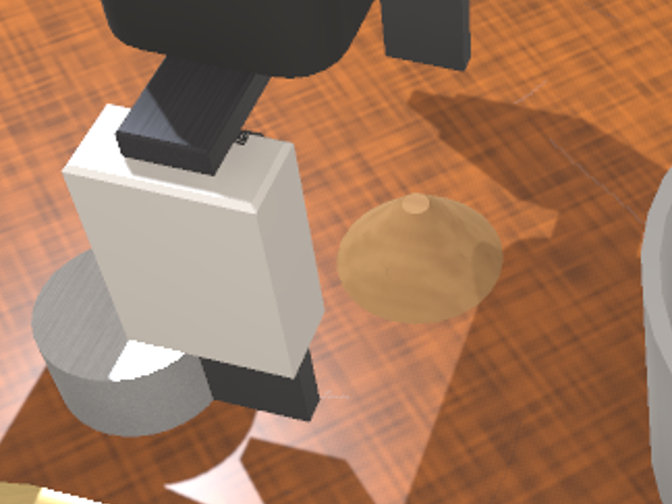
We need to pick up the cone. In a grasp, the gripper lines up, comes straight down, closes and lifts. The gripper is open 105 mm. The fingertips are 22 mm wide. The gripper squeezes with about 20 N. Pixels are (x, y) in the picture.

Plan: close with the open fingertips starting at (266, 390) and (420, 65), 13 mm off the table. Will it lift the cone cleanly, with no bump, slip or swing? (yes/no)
no
